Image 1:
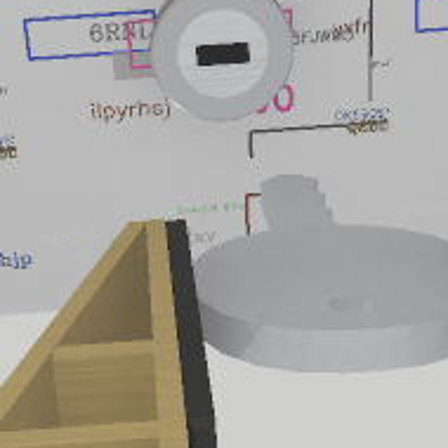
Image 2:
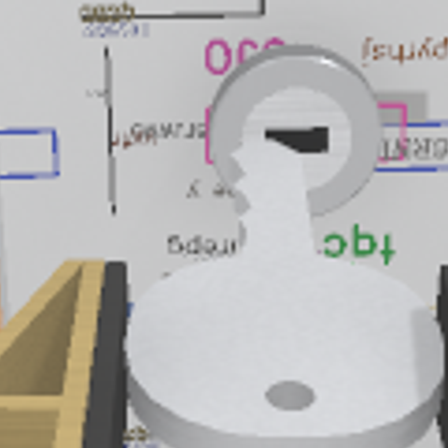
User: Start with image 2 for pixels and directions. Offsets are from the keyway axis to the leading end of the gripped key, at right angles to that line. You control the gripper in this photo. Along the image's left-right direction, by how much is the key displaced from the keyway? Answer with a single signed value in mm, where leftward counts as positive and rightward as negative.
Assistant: +4.0 mm
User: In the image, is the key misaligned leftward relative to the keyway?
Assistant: Yes
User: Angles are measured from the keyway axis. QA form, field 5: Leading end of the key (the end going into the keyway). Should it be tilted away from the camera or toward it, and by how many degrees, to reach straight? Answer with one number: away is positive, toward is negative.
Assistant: 8°
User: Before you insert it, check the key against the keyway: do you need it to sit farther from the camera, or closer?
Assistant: Farther
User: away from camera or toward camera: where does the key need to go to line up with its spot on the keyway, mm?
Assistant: away from camera, 10.0 mm
